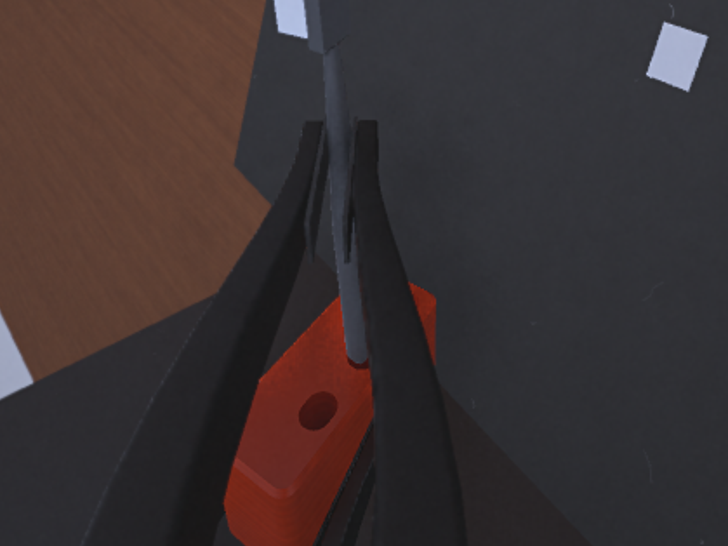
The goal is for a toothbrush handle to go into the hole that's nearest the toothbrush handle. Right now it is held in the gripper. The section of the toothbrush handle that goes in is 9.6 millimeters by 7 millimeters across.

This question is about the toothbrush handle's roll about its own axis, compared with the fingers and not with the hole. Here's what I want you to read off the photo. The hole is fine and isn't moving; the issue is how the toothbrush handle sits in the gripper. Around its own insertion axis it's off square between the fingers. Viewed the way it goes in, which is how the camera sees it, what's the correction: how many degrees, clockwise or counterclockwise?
29 degrees counterclockwise
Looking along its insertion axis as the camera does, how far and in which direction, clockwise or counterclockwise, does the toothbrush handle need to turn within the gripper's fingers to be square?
It needs to turn 29° counterclockwise in the fingers.
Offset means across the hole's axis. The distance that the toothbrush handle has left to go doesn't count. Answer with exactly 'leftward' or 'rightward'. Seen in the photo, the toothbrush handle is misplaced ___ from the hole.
leftward
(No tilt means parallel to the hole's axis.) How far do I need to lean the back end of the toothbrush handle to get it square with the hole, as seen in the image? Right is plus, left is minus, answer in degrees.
2°
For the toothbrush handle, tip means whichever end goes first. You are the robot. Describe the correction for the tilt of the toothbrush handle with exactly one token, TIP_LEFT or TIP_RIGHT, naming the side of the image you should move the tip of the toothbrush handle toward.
TIP_LEFT
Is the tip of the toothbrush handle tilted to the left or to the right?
The tip is tilted to the right.
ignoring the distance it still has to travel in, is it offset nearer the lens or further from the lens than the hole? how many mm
nearer the lens, 4.4 mm
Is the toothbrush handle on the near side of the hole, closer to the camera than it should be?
Yes
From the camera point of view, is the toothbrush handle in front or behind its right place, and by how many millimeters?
In front, 4.4 mm
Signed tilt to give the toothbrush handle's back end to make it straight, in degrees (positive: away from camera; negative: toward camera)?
+2°
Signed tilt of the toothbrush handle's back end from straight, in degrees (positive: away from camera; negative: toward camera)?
-2°
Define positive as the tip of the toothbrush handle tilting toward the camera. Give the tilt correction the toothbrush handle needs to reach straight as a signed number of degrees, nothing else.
2
